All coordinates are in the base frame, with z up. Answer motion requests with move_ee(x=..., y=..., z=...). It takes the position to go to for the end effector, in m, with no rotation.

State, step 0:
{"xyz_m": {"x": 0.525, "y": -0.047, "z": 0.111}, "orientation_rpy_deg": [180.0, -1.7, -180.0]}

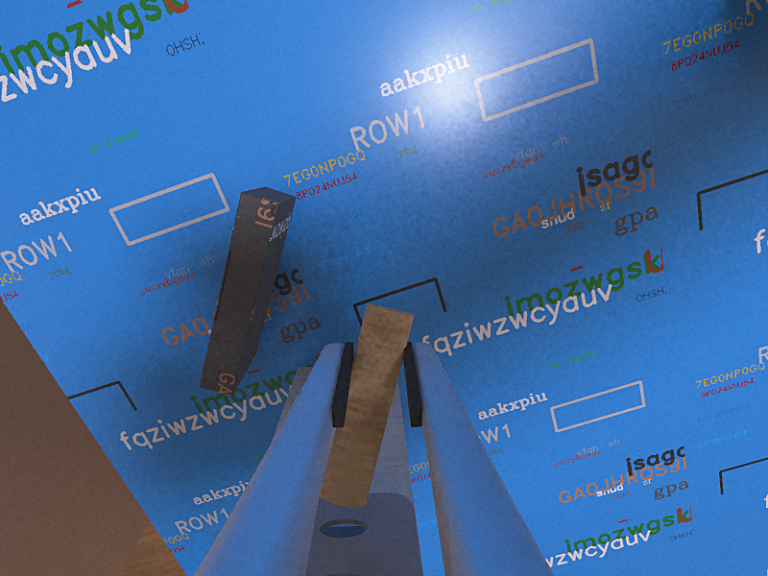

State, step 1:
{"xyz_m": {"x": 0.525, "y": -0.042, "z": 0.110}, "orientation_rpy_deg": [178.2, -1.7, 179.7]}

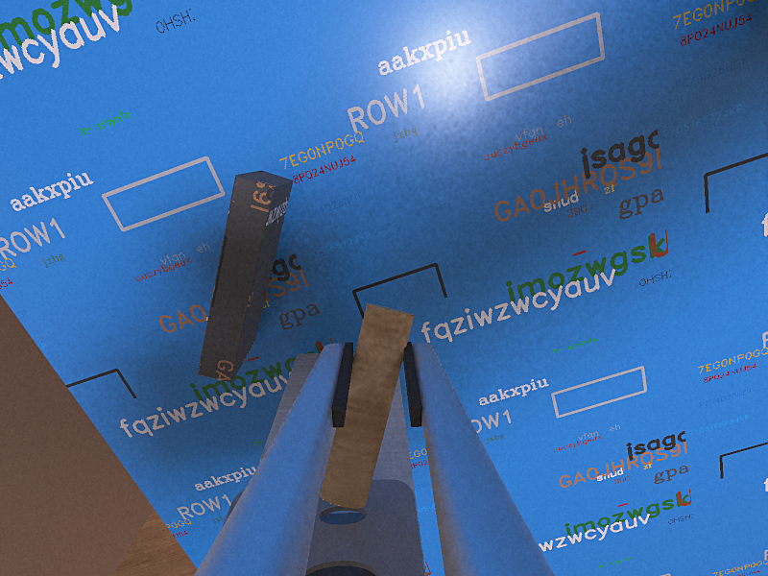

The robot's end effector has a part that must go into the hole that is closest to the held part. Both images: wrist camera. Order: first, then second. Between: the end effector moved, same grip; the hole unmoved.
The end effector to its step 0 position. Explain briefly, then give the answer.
Now at {"x": 0.525, "y": -0.042, "z": 0.110}
Move by {"x": 0.000, "y": -0.005, "z": 0.001}
x: 0.525 + 0.000 = 0.525
y: -0.042 - 0.005 = -0.047
z: 0.110 + 0.001 = 0.111
Answer: move_ee(x=0.525, y=-0.047, z=0.111)
